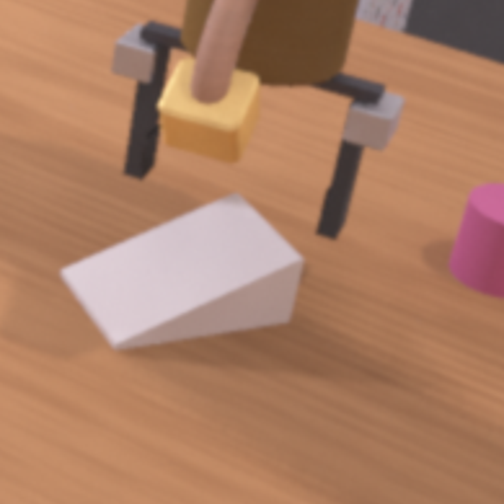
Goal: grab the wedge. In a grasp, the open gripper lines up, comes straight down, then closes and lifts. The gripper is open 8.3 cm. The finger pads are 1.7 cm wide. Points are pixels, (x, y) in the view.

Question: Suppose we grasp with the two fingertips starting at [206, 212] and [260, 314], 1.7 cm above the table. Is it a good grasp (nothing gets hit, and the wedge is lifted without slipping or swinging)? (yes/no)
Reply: yes
